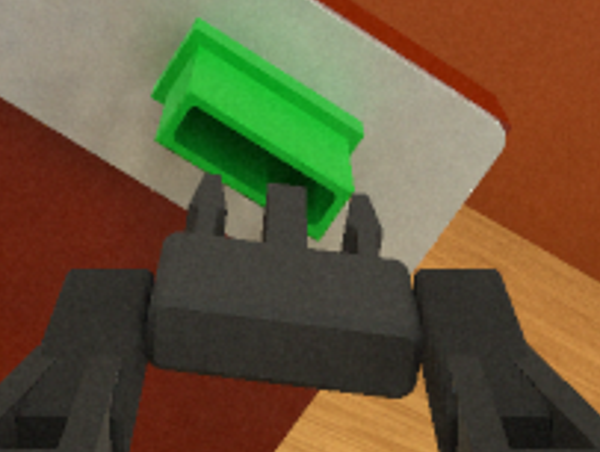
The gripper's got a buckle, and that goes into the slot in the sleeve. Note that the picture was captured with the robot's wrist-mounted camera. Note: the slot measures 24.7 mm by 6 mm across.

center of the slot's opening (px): (254, 167)
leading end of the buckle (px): (283, 203)
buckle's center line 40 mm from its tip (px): (283, 324)
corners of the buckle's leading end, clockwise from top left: (203, 172), (369, 194), (363, 233), (198, 212)
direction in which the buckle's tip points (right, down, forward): [0.00, -0.37, 0.93]
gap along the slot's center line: 0.0200 m
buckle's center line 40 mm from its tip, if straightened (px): (283, 324)
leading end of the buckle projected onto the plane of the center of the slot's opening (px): (283, 158)
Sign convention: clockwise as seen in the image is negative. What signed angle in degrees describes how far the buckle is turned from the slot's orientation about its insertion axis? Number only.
25.2
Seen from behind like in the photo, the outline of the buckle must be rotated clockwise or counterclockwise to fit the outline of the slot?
clockwise
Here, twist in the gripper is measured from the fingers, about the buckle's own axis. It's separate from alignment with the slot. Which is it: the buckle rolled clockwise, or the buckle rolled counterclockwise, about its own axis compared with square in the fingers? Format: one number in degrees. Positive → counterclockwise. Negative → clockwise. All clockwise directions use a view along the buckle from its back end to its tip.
-7.9
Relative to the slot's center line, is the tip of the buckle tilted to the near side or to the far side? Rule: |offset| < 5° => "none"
none
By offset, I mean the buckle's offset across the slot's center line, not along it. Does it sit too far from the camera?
No.
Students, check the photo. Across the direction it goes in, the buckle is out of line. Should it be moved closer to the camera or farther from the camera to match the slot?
Farther
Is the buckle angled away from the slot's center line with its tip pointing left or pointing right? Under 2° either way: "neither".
neither
